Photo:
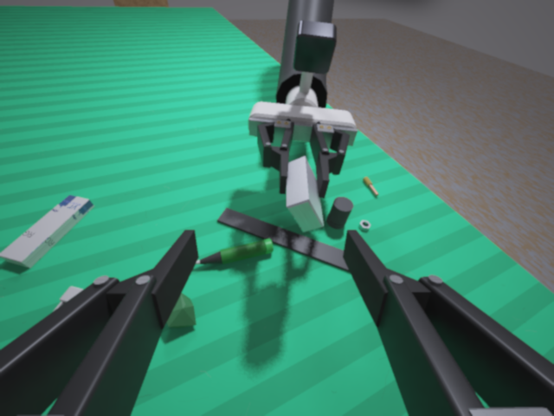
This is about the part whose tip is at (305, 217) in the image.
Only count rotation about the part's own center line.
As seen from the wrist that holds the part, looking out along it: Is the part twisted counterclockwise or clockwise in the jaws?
clockwise
